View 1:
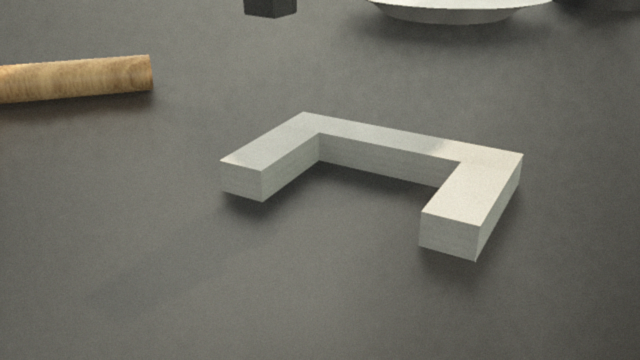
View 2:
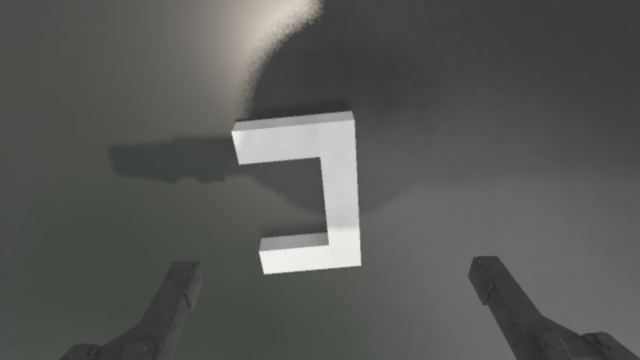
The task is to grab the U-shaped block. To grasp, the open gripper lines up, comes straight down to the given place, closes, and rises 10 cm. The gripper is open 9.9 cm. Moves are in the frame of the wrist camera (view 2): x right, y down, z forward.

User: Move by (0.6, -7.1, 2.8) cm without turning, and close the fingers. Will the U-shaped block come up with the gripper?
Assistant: No.

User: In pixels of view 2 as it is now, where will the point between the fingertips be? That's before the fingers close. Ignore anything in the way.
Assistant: (348, 94)

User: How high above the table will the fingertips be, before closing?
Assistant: 0.4 cm

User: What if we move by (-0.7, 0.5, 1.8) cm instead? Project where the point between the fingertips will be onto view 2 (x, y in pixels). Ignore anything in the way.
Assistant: (317, 270)

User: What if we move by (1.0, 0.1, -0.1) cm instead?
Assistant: (363, 271)

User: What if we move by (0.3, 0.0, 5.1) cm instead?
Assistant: (338, 244)

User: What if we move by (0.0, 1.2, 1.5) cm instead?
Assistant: (335, 288)

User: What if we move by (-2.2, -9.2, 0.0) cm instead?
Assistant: (276, 19)

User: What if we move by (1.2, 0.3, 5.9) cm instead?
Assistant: (354, 246)

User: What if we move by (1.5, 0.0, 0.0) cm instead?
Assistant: (377, 269)

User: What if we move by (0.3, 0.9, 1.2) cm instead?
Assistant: (343, 283)
